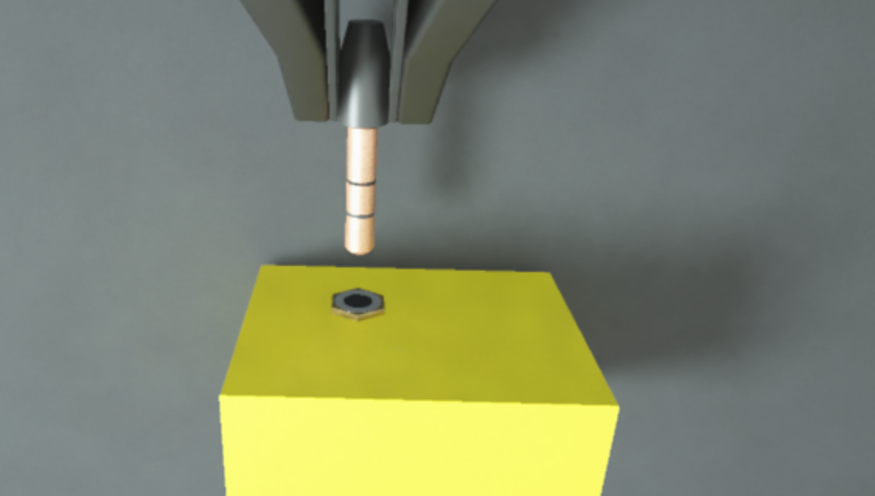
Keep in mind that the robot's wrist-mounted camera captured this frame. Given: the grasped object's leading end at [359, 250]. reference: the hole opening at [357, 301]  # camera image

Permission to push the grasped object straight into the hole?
Yes. It's lined up and straight, so guide it straight in.
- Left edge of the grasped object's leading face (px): [349, 249]
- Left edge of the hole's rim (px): [343, 300]
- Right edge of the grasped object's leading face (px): [369, 250]
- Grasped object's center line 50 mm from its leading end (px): [365, 22]
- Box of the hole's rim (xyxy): [343, 294, 372, 308]
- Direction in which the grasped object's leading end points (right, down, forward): [-0.02, 0.90, 0.43]
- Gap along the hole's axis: 13.1 mm
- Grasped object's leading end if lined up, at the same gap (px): [359, 250]
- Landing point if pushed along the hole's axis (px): [358, 300]
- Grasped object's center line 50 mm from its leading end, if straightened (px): [365, 22]
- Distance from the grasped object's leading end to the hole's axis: 0.3 mm
